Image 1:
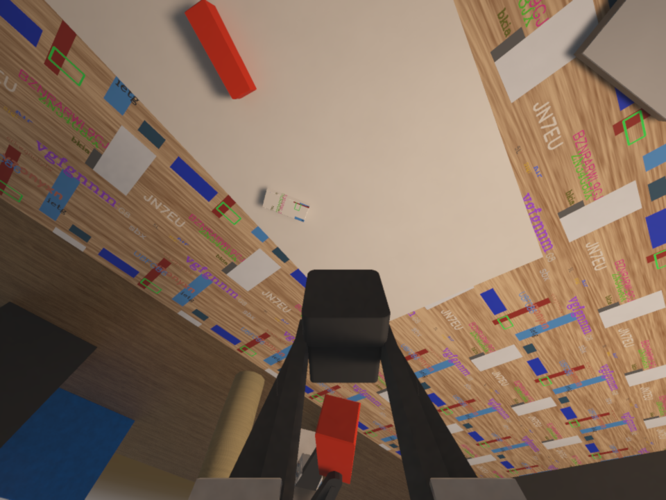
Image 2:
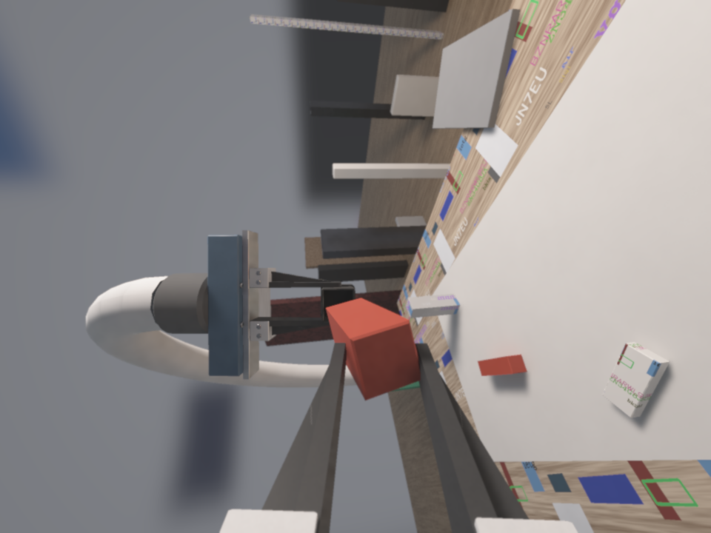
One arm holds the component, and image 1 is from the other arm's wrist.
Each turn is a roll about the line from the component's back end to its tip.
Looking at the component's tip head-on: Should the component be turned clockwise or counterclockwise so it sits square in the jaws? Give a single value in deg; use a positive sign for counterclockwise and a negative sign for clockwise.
13.6
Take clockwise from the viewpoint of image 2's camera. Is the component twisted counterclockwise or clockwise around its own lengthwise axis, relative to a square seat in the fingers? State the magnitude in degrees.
13.6° counterclockwise
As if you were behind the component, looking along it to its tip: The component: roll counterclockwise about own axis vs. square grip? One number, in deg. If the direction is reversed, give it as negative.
13.6
